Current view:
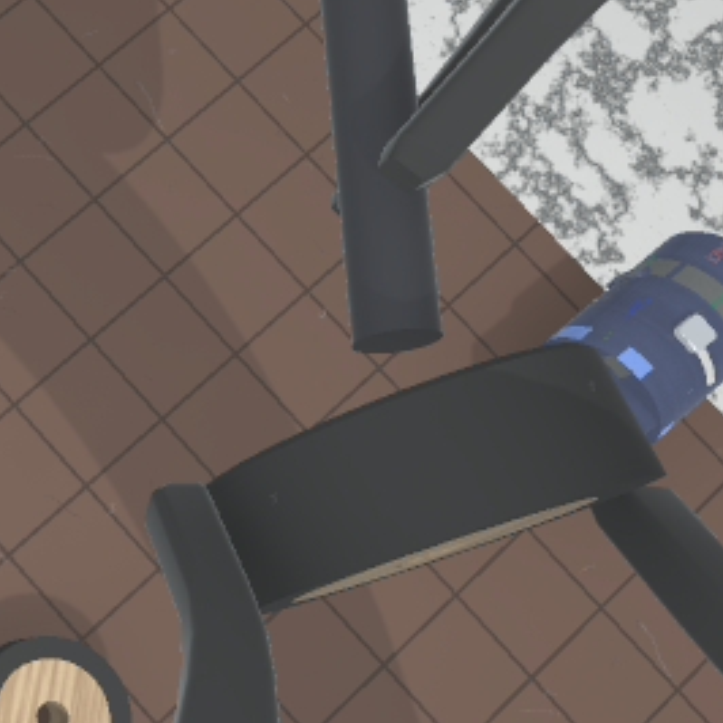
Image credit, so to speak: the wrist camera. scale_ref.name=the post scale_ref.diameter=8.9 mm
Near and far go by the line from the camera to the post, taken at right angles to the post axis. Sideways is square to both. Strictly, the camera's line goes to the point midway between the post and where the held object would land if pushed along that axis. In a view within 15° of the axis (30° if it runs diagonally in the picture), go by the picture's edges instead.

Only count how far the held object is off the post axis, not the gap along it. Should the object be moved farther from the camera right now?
No
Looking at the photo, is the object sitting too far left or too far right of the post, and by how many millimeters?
Too far left, 2.8 mm
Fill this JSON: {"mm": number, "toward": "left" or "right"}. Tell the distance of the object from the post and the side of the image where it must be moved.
{"mm": 2.8, "toward": "right"}
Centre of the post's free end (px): (396, 341)
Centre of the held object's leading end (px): (376, 432)
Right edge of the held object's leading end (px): (591, 348)
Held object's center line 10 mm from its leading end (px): (415, 511)
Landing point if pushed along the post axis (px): (370, 360)
